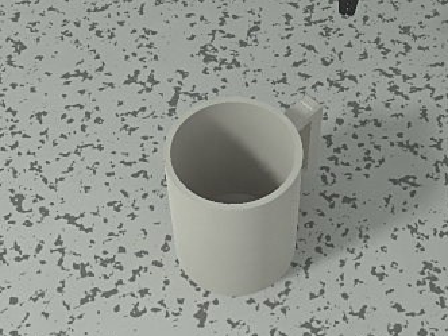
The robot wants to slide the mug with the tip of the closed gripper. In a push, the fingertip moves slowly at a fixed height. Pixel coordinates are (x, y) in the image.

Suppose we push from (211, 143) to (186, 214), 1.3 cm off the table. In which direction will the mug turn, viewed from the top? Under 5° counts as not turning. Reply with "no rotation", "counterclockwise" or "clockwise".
counterclockwise
